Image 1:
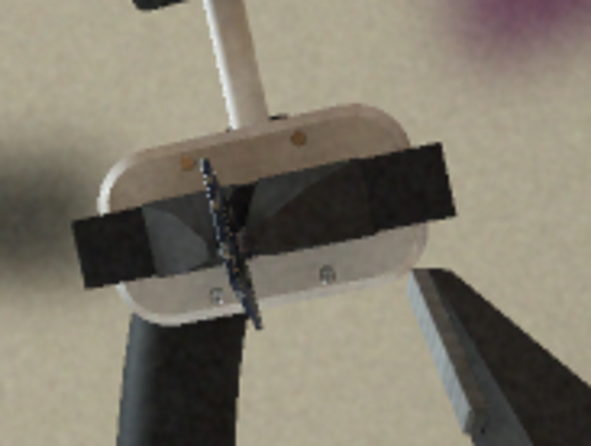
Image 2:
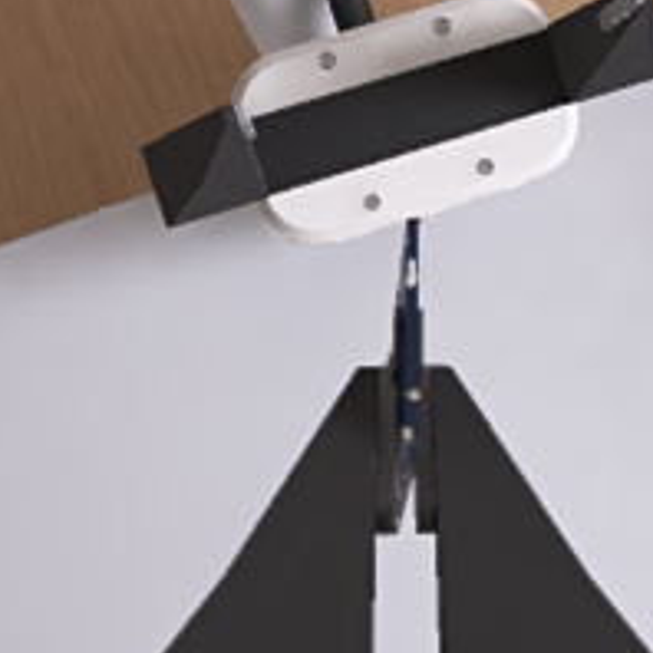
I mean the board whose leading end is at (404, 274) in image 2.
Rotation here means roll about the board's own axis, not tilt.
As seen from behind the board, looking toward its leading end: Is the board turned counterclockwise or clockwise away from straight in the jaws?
clockwise

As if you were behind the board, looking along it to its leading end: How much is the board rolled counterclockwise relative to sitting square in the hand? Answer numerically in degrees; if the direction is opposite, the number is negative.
-4.3

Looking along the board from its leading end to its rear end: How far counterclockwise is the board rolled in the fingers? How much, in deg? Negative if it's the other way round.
4.3

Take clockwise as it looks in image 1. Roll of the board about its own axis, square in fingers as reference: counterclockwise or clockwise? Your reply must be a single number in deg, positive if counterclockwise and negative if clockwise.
4.3

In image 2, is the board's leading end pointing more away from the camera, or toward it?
away
